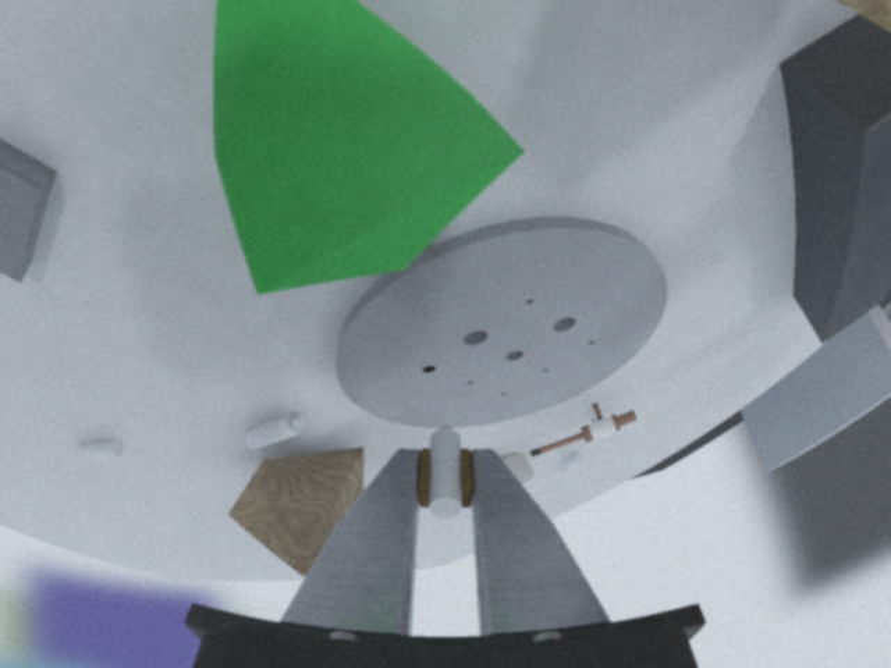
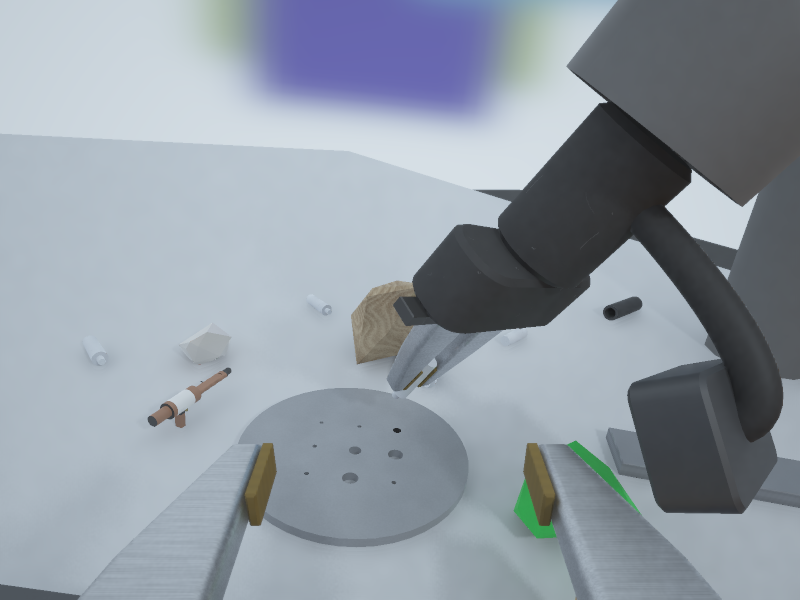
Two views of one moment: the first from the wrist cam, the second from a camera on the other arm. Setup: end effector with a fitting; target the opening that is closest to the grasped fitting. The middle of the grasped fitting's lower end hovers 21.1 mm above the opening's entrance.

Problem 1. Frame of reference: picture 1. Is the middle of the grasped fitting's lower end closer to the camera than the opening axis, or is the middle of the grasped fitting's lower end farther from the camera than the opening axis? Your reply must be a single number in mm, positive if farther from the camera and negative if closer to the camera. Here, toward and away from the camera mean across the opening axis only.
+3

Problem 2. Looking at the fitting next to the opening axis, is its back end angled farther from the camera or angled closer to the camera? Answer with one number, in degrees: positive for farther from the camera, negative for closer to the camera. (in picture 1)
-31

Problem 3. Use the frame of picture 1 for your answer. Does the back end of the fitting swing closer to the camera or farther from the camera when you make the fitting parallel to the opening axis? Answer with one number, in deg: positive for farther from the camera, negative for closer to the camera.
+31

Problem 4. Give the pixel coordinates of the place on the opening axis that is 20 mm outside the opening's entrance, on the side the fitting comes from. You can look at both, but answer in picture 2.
[400, 399]

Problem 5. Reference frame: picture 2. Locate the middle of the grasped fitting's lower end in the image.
[395, 395]

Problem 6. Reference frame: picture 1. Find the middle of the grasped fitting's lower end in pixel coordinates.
[445, 430]

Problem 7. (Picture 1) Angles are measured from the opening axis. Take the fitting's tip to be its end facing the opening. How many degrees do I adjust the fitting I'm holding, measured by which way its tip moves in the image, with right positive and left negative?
-7°

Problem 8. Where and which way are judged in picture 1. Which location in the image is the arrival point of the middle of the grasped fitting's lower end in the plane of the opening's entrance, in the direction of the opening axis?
[434, 372]

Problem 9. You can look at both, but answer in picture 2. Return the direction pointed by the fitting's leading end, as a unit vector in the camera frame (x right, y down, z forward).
[-0.55, 0.65, 0.53]

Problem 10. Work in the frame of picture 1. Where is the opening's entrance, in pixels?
[429, 369]

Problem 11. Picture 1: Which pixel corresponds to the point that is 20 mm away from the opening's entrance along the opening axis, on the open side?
[439, 424]

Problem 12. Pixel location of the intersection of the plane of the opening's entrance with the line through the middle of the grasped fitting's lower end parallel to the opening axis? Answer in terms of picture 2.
[391, 428]

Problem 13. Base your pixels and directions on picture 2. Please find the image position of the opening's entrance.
[396, 430]

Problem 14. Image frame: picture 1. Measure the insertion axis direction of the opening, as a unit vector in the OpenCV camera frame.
[-0.18, -0.81, 0.55]

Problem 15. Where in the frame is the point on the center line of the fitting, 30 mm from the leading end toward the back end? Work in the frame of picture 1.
[445, 501]
